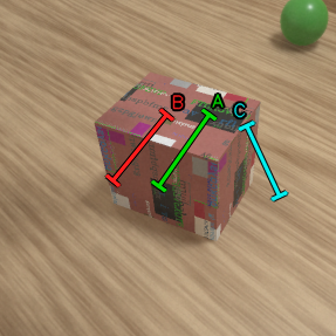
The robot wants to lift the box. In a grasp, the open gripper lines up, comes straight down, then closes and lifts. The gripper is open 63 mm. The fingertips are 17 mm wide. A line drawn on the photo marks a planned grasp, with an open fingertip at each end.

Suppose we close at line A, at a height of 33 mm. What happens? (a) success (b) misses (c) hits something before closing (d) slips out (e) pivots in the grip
a
